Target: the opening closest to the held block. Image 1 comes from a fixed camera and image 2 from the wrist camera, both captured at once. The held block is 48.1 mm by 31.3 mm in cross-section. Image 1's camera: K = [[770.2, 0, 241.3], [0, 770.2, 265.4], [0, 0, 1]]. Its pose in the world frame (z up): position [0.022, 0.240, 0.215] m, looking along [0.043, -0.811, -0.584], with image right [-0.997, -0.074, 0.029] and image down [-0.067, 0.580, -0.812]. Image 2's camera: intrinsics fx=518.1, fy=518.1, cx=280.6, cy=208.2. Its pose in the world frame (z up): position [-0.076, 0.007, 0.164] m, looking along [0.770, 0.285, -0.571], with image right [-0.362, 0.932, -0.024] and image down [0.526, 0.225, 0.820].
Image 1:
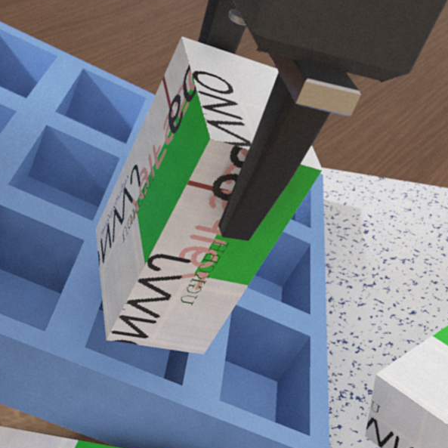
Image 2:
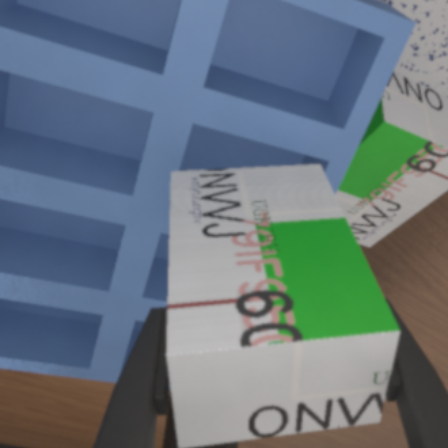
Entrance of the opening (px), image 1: (148, 316)
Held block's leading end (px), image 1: (147, 289)
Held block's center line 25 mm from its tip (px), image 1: (177, 233)
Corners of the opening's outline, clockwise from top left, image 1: (118, 254), (201, 289), (182, 385), (84, 347)
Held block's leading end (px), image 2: (247, 208)
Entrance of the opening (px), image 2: (249, 182)
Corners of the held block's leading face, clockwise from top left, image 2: (170, 171), (320, 163), (313, 240), (178, 250)
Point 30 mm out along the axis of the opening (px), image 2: (256, 231)
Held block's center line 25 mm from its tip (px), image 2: (256, 253)
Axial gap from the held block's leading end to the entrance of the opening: 10.2 mm
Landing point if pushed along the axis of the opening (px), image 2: (245, 193)
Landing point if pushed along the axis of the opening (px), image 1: (136, 311)
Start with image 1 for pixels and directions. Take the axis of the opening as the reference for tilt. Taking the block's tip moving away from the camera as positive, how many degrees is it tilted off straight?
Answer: 2°
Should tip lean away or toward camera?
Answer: toward
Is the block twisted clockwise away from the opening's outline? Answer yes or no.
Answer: No
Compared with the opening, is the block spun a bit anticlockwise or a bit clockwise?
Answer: anticlockwise
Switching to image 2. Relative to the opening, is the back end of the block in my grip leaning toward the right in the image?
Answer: Yes
